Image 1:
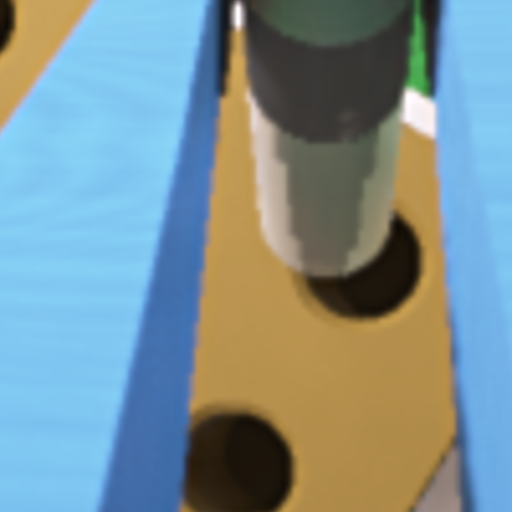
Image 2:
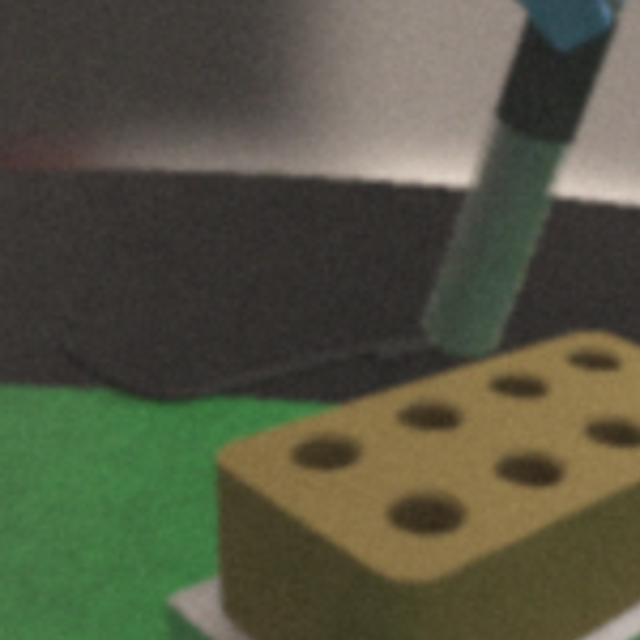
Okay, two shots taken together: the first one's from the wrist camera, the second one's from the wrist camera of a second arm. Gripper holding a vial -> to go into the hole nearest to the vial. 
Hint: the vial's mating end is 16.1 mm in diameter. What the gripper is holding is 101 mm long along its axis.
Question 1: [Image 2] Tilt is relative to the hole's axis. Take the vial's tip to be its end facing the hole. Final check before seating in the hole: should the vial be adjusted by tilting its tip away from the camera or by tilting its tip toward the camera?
It should be adjusted by tilting its tip 10° toward the camera.

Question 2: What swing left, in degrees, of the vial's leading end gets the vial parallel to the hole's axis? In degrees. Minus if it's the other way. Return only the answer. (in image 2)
-12

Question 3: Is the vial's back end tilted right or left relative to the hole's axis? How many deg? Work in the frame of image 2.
12° right

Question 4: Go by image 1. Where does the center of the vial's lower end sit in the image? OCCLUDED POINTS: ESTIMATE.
(325, 217)

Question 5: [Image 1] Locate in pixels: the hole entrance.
(361, 260)

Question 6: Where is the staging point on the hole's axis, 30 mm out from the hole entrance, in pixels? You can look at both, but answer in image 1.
(338, 253)

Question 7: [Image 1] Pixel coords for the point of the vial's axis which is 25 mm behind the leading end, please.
(326, 151)

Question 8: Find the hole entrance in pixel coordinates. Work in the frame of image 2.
(424, 510)

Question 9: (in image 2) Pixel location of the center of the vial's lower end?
(458, 336)

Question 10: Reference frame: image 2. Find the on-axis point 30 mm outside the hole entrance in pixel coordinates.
(434, 393)

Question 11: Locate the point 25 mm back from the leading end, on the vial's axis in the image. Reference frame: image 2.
(494, 236)

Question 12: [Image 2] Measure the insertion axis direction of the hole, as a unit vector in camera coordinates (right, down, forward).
[-0.06, 0.84, 0.55]

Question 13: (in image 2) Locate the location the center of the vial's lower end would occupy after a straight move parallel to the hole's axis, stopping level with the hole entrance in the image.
(440, 514)

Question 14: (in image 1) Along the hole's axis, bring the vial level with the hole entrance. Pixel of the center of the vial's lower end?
(360, 234)

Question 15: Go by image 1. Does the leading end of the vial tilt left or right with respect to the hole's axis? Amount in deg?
7° left

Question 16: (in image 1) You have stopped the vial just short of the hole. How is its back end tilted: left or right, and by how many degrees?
Right, 7°

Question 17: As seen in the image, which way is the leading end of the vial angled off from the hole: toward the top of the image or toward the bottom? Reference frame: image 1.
bottom

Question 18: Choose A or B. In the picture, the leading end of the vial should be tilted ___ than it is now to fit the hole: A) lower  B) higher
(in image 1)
B

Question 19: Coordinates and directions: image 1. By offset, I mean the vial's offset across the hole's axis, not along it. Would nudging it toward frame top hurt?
Yes

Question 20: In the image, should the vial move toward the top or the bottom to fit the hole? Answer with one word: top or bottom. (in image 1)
bottom
